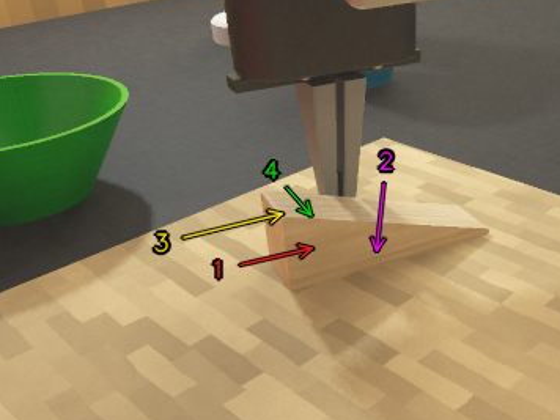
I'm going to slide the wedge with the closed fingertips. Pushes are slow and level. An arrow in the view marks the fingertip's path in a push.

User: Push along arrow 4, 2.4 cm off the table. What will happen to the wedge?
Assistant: It slides, and turns counterclockwise by about 15° (seen from above).
